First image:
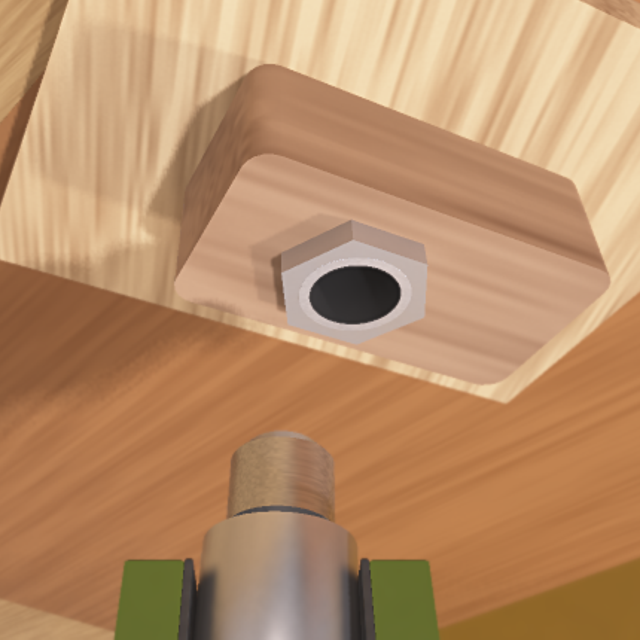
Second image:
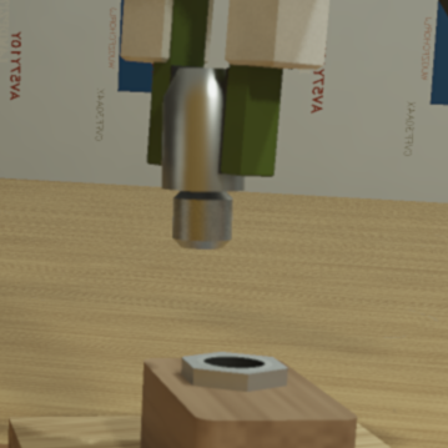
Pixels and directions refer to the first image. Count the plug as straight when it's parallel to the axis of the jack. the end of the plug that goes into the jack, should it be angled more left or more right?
left

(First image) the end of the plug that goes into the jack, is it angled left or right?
right

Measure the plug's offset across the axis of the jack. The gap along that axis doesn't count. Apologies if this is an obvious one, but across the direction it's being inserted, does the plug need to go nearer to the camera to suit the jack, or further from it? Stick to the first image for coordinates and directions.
nearer

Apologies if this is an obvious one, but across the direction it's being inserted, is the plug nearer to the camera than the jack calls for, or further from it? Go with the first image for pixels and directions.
further

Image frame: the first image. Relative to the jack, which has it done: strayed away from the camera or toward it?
away

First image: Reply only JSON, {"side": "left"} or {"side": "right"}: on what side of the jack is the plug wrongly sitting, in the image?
{"side": "left"}
